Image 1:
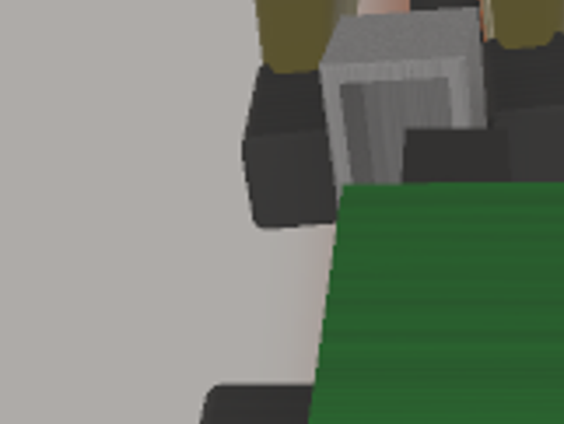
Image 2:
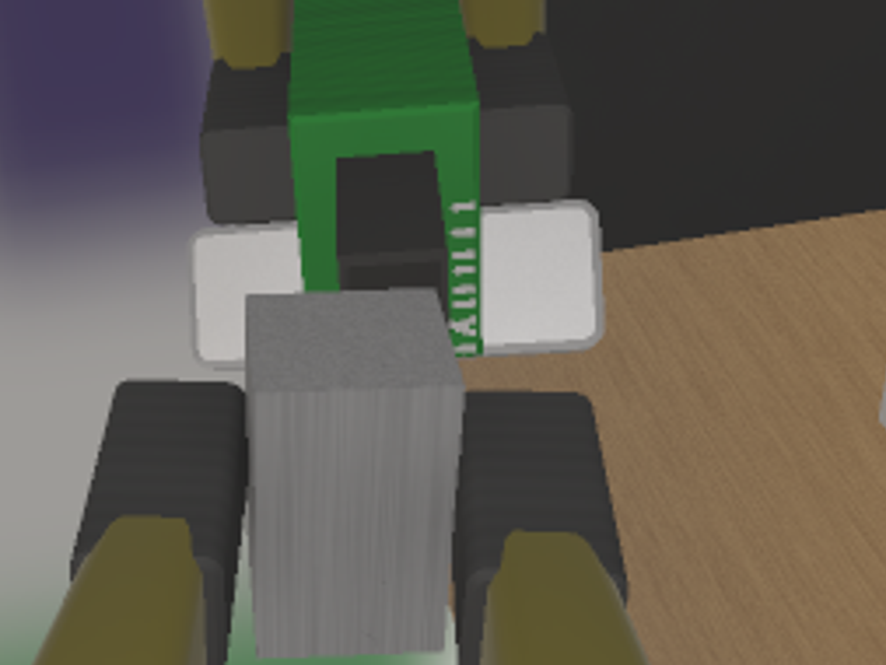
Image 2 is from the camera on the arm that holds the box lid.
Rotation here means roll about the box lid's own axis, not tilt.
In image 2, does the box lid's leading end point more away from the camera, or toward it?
away
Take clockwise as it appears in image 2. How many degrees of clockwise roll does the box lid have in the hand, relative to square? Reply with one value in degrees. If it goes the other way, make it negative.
0
